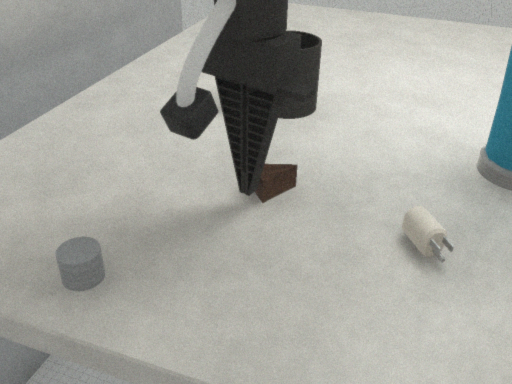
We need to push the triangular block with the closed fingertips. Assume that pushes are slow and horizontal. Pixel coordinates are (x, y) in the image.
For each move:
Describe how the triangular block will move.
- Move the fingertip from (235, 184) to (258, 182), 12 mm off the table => It slides along with almost no turn.
